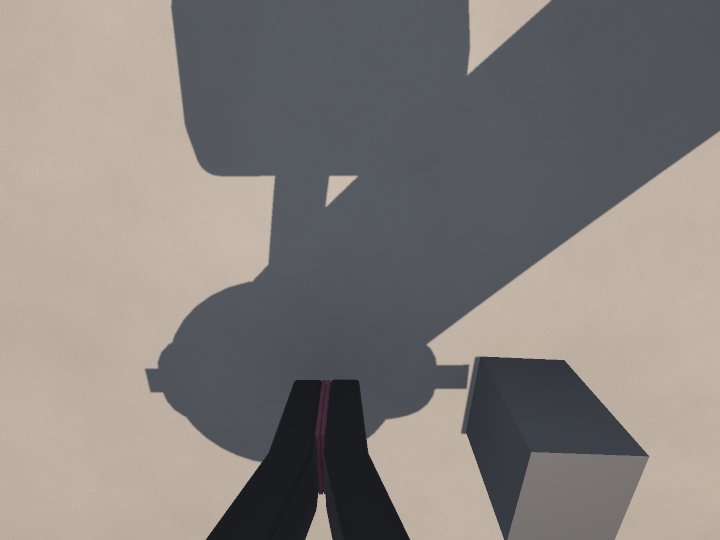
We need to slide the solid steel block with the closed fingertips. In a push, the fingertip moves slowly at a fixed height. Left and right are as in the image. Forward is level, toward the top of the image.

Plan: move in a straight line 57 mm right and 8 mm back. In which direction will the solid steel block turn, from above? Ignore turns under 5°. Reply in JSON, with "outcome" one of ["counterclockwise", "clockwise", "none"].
{"outcome": "none"}

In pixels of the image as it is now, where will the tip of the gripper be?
[508, 428]

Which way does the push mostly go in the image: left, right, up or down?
right

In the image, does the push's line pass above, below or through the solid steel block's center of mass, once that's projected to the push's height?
Through it
